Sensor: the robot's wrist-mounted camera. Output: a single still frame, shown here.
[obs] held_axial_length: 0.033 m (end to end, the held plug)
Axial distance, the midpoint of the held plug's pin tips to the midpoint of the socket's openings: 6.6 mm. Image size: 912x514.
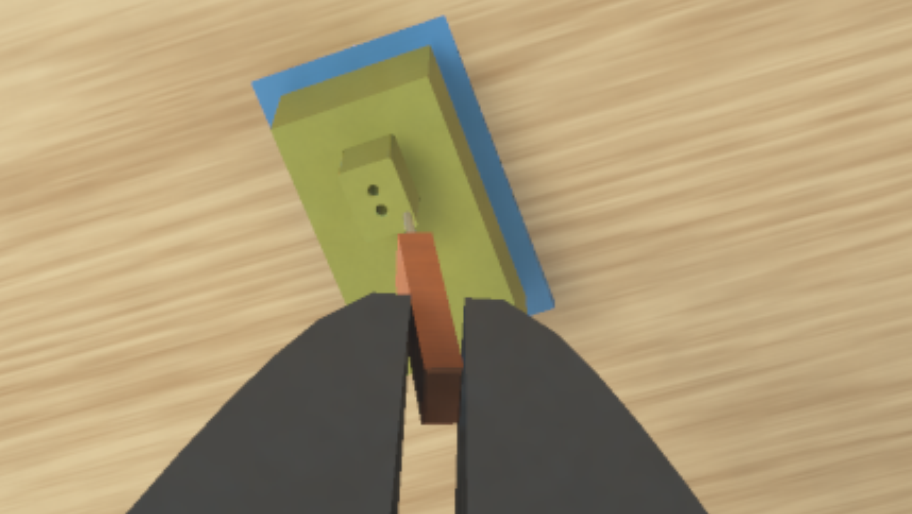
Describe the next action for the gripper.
Tilt the held plug's tail end 8° left, pivoting on its tip. Turn it 23° counterclockwise, as seen from its tail end. Shift the held plug 3 mm left. Then guide it straight in.

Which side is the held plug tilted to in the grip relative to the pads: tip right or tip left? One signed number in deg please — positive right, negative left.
-8

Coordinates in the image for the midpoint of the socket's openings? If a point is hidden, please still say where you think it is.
[377, 200]

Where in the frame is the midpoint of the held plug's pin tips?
[406, 226]

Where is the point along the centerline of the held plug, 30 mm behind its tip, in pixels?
[439, 379]

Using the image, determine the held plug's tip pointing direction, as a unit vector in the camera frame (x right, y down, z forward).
[-0.07, -0.48, 0.88]

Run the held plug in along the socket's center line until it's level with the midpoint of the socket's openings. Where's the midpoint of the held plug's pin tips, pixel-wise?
[409, 200]
